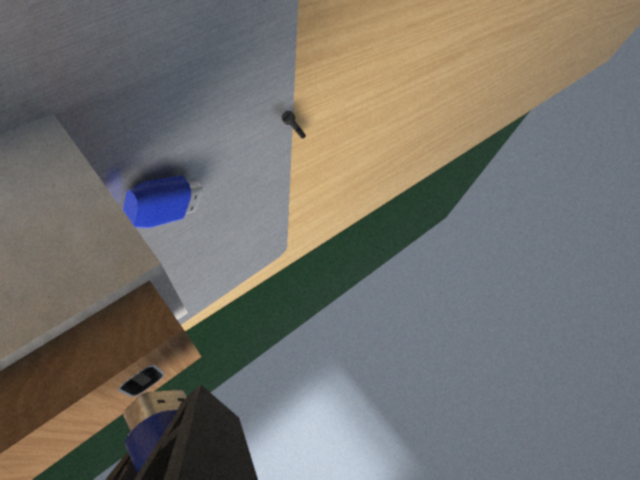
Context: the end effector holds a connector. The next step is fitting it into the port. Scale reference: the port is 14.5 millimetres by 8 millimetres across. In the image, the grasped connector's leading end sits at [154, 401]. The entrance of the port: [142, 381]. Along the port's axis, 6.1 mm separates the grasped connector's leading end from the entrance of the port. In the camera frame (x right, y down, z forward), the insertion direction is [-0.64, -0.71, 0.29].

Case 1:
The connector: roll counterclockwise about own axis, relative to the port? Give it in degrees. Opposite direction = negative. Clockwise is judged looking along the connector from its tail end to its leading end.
29.6
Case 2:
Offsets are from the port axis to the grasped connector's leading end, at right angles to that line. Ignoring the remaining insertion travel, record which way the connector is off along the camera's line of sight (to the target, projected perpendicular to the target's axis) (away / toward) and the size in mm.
Toward, 2 mm
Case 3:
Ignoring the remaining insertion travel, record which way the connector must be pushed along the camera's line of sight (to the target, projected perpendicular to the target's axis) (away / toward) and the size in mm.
Away, 2 mm
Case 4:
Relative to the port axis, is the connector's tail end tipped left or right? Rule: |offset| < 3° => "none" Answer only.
Left
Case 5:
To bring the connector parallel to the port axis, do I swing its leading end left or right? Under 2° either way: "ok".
Left
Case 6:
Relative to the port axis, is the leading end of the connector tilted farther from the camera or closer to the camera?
Farther
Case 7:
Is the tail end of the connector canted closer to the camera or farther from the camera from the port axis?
Closer
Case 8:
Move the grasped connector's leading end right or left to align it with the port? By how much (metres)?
0.000 m
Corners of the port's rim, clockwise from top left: [117, 387], [150, 364], [164, 376], [135, 396]
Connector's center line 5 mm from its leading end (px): [164, 420]
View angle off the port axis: 73.2°
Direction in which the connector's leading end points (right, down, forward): [-0.61, -0.63, 0.48]
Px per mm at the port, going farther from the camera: 1.2
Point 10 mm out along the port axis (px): [164, 416]
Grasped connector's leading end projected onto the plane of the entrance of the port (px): [141, 380]
